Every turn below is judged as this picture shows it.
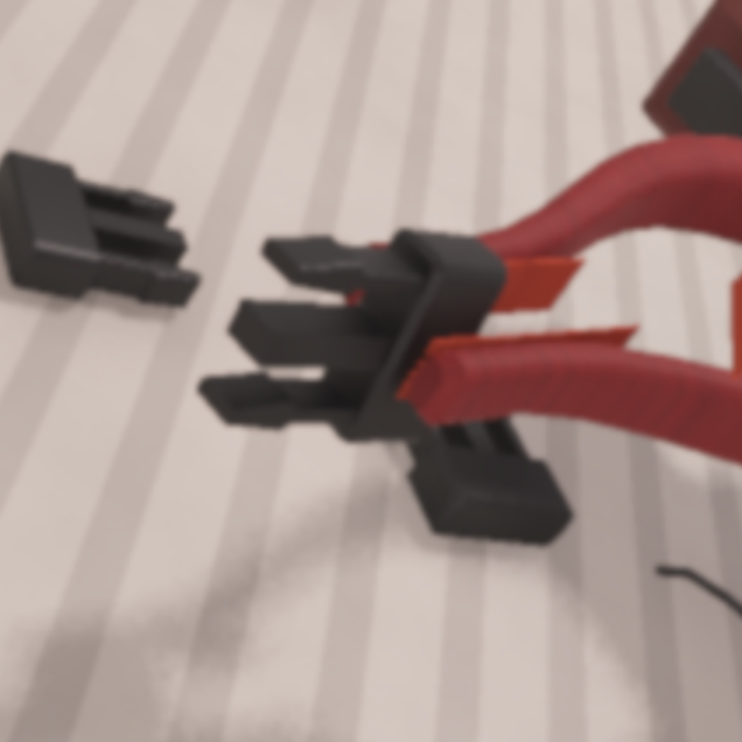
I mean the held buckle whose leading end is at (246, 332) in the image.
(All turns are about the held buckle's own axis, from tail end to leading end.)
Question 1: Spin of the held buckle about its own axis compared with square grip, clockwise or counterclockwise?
Counterclockwise
